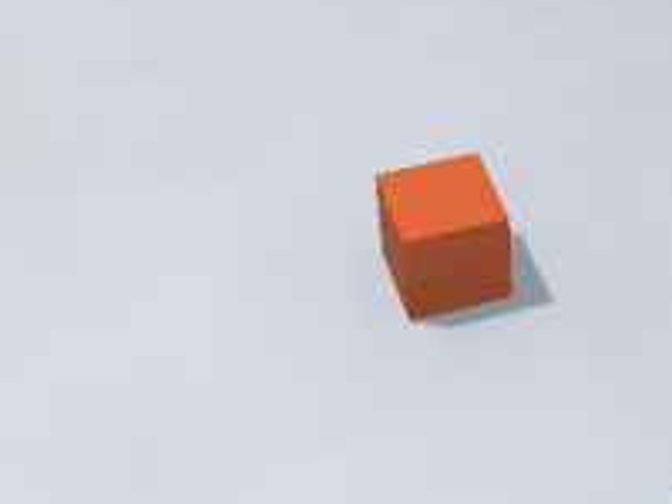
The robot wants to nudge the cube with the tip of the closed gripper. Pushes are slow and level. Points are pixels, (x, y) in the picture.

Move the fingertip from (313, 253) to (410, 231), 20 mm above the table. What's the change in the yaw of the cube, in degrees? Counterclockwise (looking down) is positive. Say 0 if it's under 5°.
24

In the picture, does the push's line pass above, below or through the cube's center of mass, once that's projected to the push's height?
Below it

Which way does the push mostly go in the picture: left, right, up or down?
right
